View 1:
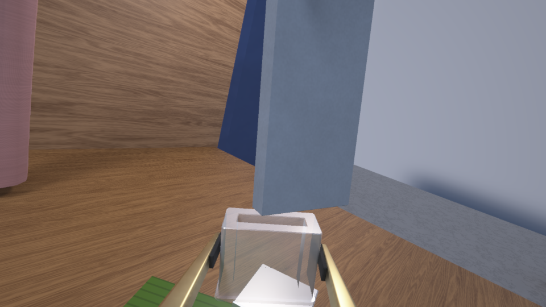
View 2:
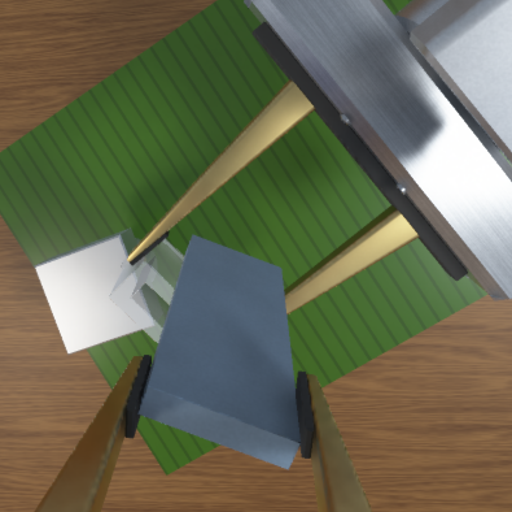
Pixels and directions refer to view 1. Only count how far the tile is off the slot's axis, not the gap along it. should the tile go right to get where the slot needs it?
no

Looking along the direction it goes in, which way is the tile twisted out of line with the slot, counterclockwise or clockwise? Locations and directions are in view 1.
It's twisted 24° counterclockwise out of line.

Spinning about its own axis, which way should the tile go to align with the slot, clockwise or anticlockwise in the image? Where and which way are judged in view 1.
It should go clockwise.

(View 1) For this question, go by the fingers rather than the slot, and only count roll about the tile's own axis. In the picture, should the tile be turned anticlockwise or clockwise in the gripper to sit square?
anticlockwise

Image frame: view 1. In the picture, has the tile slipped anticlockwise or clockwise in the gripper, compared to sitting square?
clockwise

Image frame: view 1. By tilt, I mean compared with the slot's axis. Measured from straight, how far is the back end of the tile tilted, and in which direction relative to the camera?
4°, away from the camera

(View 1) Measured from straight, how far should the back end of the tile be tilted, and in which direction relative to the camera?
4°, toward the camera

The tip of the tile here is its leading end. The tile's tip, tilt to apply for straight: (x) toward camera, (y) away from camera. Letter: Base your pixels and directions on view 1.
y

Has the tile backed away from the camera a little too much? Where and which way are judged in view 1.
No

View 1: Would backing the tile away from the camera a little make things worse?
No

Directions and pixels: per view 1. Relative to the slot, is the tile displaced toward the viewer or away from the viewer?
Toward the viewer
